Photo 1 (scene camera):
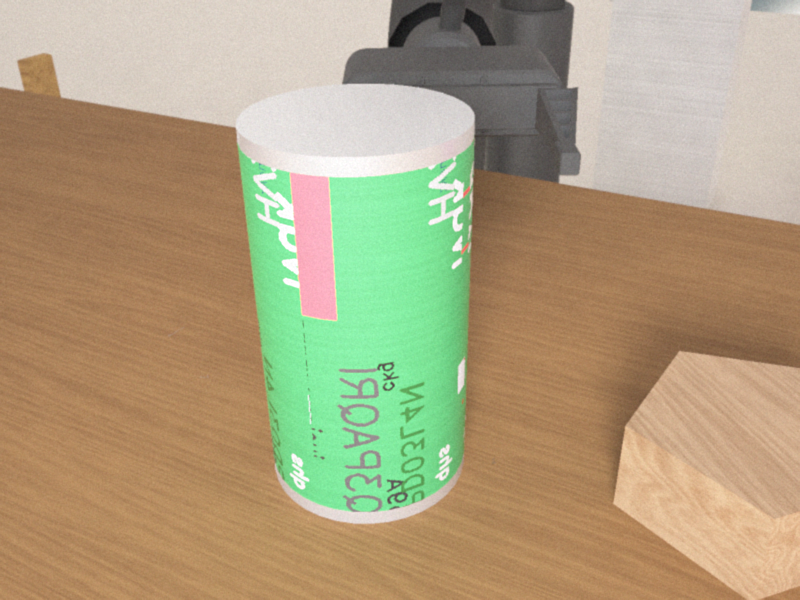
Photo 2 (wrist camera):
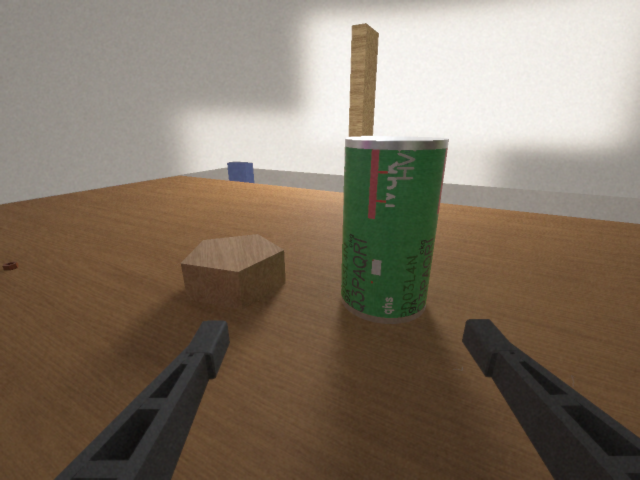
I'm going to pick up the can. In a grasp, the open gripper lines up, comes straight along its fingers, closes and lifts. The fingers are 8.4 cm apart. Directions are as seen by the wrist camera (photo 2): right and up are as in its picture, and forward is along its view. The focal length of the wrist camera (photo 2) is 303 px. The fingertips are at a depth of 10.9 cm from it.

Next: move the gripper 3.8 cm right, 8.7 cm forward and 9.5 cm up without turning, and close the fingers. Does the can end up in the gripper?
Yes

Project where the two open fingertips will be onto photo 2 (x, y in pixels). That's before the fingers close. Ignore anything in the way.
[329, 143] and [459, 142]
